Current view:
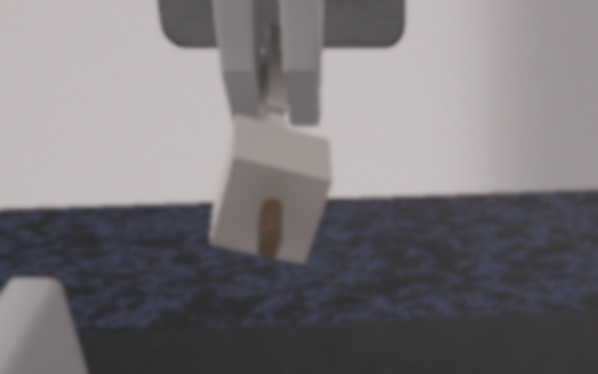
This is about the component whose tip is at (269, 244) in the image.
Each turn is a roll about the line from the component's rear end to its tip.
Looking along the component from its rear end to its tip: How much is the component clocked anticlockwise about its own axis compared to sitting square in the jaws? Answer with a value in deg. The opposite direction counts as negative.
19

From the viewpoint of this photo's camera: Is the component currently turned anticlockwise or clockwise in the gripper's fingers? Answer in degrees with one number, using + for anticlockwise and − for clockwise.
-19

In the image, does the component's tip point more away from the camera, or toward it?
Toward

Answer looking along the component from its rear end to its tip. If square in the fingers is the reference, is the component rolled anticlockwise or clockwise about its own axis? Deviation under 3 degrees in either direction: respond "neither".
Anticlockwise

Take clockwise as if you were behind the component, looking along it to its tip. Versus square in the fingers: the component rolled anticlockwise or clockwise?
Anticlockwise
